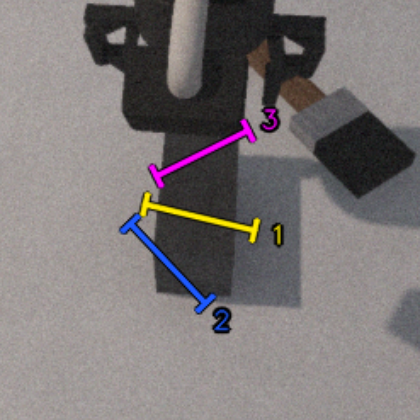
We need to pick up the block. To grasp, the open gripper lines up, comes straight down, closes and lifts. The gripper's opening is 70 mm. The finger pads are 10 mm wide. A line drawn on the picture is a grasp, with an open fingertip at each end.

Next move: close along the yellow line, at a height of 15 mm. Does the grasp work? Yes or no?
Yes
